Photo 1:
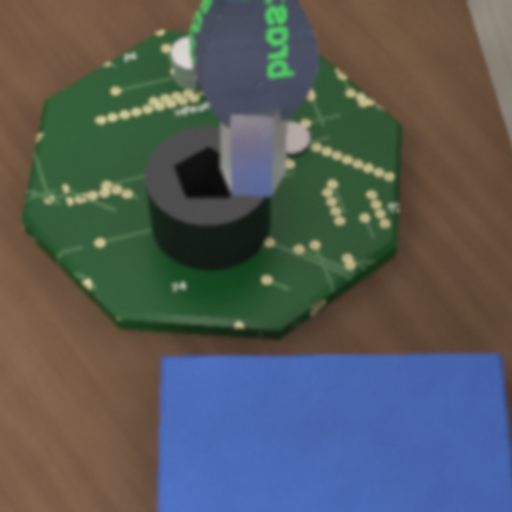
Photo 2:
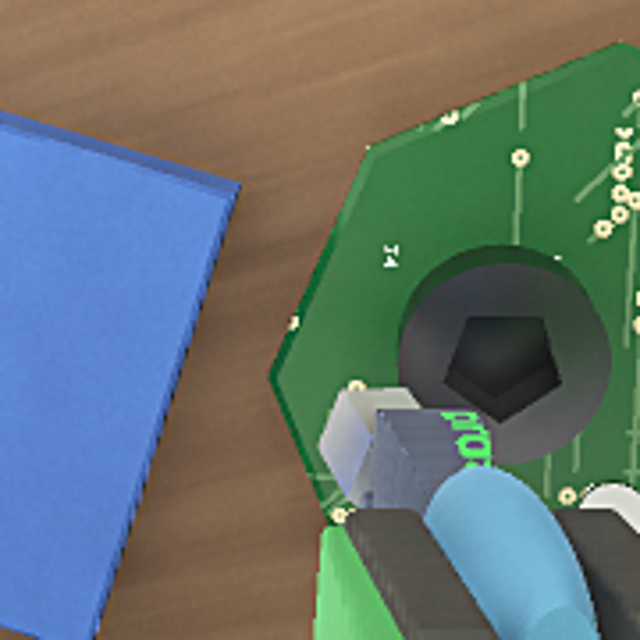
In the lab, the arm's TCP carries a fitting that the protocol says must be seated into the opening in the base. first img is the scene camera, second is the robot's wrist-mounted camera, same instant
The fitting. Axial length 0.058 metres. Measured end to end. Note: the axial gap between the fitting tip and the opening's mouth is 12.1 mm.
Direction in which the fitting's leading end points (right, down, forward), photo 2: [0.00, -0.36, 0.93]
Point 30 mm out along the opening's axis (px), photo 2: (520, 438)
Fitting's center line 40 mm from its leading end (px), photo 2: (482, 600)
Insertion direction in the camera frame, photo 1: [-0.05, 0.47, 0.88]
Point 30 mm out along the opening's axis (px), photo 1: (199, 40)
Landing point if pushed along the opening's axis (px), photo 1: (254, 228)

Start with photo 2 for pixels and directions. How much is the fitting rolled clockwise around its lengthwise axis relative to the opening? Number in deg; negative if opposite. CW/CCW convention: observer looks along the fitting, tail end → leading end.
2
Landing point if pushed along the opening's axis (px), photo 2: (370, 400)

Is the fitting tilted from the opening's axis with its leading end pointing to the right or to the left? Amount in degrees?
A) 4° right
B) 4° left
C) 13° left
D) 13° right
C

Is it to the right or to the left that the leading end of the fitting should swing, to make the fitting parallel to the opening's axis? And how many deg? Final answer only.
Right, 13°
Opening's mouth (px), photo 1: (208, 174)
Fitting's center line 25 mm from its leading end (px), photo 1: (253, 34)
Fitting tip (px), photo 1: (252, 179)

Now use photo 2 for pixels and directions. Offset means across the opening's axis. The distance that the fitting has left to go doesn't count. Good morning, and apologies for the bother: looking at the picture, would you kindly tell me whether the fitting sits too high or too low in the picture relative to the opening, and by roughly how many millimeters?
Too low, by 4.2 mm

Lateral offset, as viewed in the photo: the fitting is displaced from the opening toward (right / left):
Left

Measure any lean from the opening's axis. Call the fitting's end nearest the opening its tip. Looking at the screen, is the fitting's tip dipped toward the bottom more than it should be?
No
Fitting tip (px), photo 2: (369, 428)
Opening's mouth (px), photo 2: (502, 365)

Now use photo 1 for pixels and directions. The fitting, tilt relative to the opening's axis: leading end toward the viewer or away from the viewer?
Toward

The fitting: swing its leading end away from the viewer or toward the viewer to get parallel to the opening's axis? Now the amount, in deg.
Away, 14°

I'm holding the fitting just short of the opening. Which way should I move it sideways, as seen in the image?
Left.

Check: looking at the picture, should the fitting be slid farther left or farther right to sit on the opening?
Farther left
